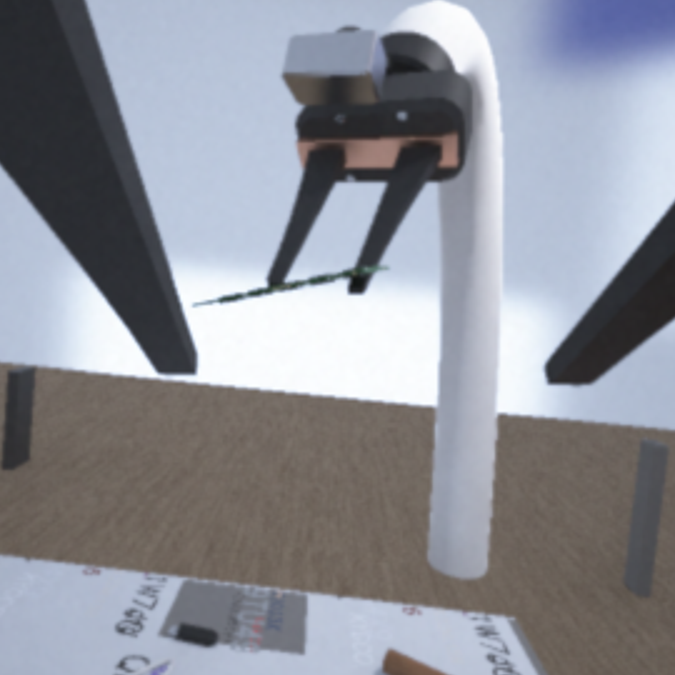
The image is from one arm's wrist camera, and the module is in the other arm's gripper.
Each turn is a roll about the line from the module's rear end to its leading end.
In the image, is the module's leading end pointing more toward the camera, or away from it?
Toward

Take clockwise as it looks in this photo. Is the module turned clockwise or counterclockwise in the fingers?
Counterclockwise

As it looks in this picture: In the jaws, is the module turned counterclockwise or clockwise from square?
Counterclockwise
